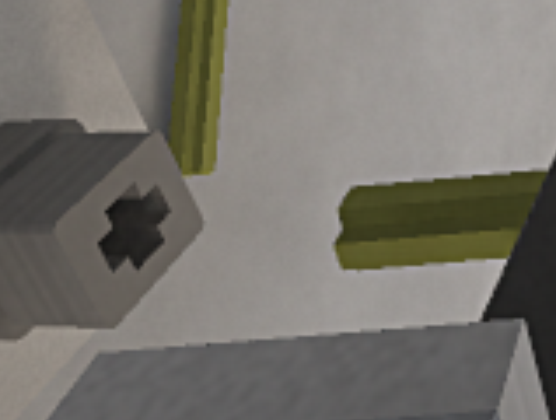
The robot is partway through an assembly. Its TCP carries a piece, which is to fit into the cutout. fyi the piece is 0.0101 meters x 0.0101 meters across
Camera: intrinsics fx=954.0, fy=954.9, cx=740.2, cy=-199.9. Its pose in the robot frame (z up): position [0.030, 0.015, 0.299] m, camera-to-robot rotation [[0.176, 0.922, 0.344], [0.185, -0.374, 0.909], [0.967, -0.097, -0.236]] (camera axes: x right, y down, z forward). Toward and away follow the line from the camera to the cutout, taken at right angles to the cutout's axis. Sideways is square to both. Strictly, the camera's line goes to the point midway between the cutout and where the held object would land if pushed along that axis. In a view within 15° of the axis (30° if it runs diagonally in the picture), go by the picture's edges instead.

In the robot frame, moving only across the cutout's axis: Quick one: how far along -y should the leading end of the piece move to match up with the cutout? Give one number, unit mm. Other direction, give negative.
-2

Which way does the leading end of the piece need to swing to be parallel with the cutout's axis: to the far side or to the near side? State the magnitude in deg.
9.0° to the far side

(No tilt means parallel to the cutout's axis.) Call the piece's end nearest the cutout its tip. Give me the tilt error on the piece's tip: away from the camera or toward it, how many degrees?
Toward the camera, 9.0°

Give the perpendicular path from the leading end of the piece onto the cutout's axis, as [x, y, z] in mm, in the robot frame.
[2.5, 2.5, 0.0]

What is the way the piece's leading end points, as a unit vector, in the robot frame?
[-0.05, -0.17, -0.98]

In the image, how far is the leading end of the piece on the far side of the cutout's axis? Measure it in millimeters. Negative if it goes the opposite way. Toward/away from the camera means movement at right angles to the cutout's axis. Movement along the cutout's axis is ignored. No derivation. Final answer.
-4

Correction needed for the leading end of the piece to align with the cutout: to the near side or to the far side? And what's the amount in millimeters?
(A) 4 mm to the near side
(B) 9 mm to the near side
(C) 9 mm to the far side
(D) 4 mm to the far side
D

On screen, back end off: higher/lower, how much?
Higher, 4.9°

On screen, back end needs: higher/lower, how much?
Lower, 4.9°
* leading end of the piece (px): (349, 228)
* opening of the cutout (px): (135, 226)
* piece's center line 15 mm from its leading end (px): (459, 219)
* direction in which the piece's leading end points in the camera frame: [-0.99, 0.11, 0.06]
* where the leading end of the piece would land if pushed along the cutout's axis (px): (115, 226)
